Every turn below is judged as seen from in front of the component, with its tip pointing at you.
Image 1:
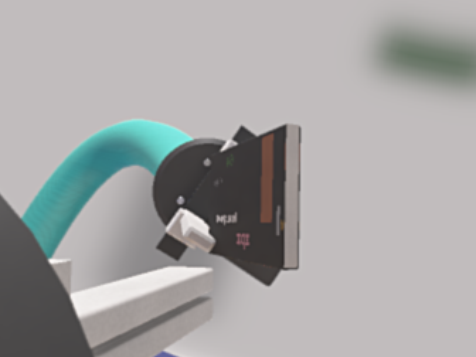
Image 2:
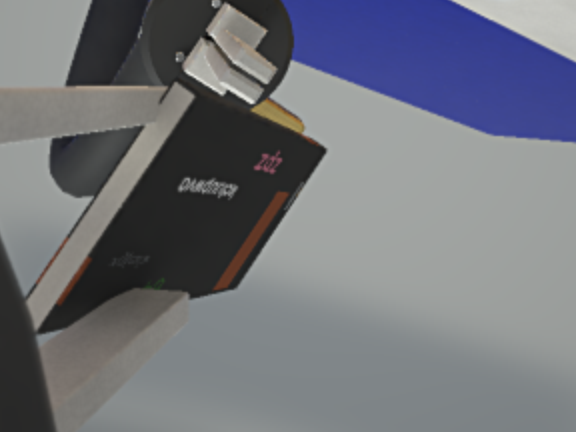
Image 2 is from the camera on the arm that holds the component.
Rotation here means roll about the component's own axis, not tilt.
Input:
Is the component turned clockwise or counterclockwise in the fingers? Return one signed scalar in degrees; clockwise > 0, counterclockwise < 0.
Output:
-31

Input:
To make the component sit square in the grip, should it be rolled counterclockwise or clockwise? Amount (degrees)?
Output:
31° clockwise
